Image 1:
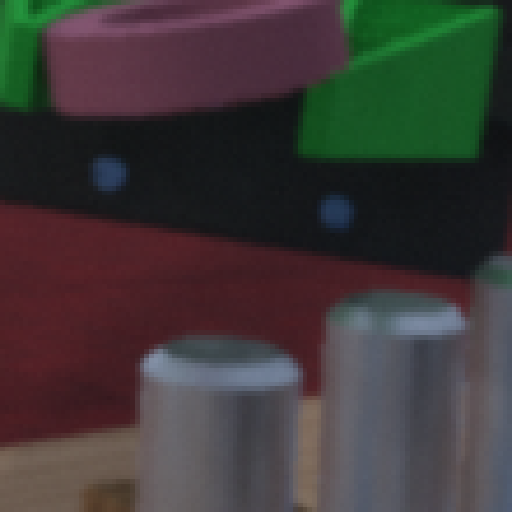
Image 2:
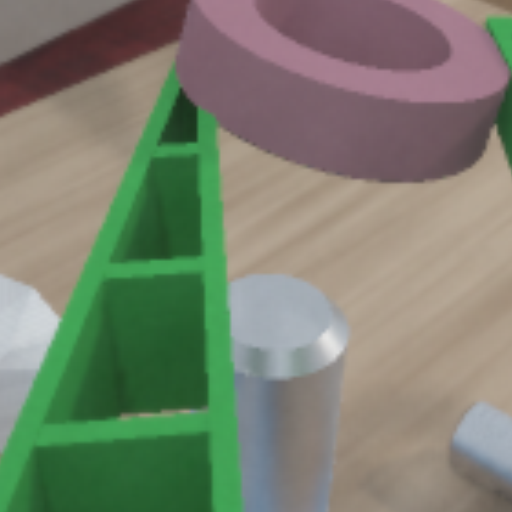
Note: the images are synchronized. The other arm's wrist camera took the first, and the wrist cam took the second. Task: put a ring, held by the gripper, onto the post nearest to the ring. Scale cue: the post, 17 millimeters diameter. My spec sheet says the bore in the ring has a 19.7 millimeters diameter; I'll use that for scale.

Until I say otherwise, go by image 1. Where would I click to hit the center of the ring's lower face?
(202, 85)
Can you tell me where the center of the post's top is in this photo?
(222, 350)
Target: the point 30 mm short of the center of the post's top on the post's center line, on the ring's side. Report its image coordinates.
(235, 69)
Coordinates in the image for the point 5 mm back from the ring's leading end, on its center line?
(195, 38)
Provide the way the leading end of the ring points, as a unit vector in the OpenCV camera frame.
[0.14, 0.97, 0.18]
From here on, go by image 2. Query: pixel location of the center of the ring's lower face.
(330, 99)
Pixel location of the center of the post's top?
(272, 310)
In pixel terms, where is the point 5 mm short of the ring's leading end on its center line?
(344, 54)
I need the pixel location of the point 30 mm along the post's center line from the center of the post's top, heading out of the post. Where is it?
(293, 68)
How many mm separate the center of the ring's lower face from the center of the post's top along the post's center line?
28 mm
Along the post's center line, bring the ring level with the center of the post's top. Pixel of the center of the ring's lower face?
(308, 324)
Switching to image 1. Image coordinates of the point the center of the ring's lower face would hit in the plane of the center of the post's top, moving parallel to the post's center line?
(190, 343)
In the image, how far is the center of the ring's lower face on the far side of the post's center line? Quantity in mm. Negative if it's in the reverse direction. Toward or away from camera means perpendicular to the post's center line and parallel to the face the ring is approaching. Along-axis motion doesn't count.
3
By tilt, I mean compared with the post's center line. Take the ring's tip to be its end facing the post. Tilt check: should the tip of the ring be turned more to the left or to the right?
left
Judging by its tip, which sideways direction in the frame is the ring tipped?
Right
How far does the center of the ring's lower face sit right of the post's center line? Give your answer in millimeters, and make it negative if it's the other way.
-3
